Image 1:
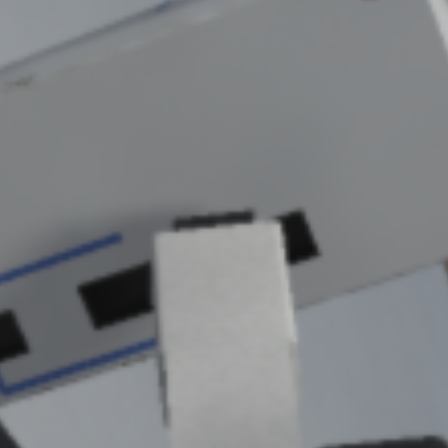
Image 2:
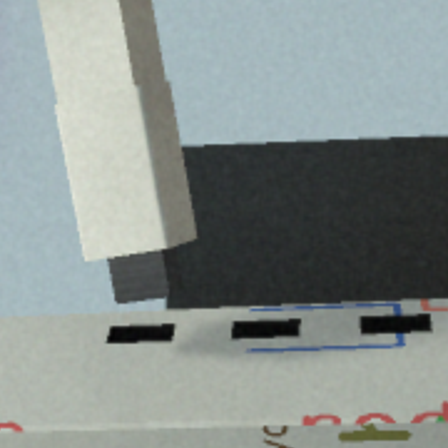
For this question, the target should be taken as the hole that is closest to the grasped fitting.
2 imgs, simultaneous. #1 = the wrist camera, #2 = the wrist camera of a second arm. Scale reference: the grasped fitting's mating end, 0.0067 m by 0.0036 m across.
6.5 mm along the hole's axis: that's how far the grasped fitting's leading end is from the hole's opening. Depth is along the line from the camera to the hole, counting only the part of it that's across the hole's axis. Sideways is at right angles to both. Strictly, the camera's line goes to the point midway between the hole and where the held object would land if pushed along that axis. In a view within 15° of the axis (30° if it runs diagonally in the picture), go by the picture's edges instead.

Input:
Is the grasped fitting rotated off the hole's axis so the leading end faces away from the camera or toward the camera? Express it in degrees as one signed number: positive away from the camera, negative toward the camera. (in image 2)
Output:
-19
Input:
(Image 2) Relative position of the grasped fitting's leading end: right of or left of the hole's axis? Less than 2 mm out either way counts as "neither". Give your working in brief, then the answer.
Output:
Leading end at x=150, y=298, hole at x=140, y=333
Gap along the axis ≈ 6.5 mm
Pushed straight in, it lands at x=154, y=350
Its miss has a component of 12.3 px right
Scale that way ≈ 8.89 px/mm
Offset = 12.3 / 8.89 = 1.4 mm
Final answer: neither
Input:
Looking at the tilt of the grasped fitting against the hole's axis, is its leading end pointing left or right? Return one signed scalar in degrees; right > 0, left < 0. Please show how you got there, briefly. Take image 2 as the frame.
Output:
Leading end at x=150, y=298
30 mm back along its center line: x=98, y=17
If it were straight, that would be at x=124, y=21
The difference has a component of 26.3 px left
At about 9.88 px/mm, that's 26.3 / 9.88 = 2.7 mm
Its rear end leans asin(2.7 / 30) = 5° that way, so its leading end points right
Final answer: 5
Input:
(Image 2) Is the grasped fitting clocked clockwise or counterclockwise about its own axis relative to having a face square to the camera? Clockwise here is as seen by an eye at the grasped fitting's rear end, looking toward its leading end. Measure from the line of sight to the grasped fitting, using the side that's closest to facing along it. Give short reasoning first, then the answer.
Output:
Across its leading end, its midline runs from x=123, y=301 to x=177, y=294
Square to the camera, that would run from x=119, y=303 to x=180, y=292
So it's rolled about 28° clockwise
Final answer: Clockwise
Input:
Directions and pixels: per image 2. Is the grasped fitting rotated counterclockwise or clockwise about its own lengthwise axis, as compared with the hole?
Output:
Clockwise
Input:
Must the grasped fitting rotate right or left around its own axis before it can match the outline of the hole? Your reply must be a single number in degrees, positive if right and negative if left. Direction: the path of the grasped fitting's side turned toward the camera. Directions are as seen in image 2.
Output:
19
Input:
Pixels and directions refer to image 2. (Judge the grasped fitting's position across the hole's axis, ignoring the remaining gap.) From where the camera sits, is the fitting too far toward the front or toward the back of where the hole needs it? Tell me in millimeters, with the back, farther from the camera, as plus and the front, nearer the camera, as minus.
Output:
-4.6 mm
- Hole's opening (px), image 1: x=270, y=246
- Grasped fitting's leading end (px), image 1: x=215, y=231
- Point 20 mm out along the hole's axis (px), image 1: x=225, y=327
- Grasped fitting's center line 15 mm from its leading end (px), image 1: x=224, y=333
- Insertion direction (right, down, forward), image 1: [0.30, -0.42, 0.85]
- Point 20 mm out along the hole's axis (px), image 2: x=124, y=166
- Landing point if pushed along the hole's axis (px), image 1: x=230, y=207
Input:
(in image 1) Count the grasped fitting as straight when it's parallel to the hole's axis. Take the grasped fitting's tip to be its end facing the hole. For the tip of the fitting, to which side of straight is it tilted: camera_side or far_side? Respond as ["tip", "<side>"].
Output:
["tip", "camera_side"]
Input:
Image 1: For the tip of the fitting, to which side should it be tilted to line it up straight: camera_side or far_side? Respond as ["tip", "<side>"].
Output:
["tip", "far_side"]
